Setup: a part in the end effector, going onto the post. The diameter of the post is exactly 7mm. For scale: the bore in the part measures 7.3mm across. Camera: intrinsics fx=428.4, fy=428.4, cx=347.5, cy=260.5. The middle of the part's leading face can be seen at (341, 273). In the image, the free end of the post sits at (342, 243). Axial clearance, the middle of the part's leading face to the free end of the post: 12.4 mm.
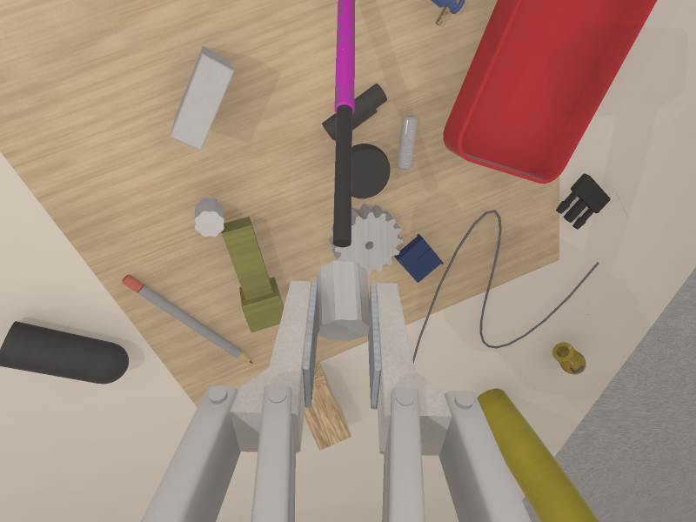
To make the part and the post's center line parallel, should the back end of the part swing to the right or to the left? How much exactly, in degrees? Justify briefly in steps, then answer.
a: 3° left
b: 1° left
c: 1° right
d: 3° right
Leading end at (341, 273)
20 mm back along its center line: (344, 322)
If it were straight, that would be at (340, 325)
The difference has a component of 3.4 px to the right
At about 2.87 px/mm, that's 3.4 / 2.87 = 1.2 mm
Its back end leans asin(1.2 / 20) = 3° that way, so its leading end points to the left
So: a
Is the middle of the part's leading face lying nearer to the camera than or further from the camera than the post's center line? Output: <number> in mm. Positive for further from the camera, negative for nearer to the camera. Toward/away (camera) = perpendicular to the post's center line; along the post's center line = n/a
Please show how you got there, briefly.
Leading end at (341, 273), post at (342, 243)
Gap along the axis ≈ 12.4 mm
Pushed straight on, it lands at (342, 243)
Its miss has a component of 0.0 px nearer to the camera
Scale that way ≈ 1.17 px/mm
Offset = 0.0 / 1.17 = 0.0 mm
So: 0.0
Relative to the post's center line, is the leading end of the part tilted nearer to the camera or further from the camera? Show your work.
If it were straight, the part would be seen about 67° from end-on
It's seen about 59° from end-on
Its back end leans 67 - 59 = 8° nearer to the camera, so its leading end points further from the camera
So: Further
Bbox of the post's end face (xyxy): [332, 239, 351, 247]
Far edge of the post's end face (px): (341, 247)
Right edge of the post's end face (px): (351, 243)
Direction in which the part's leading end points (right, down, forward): [-0.05, -0.84, 0.54]
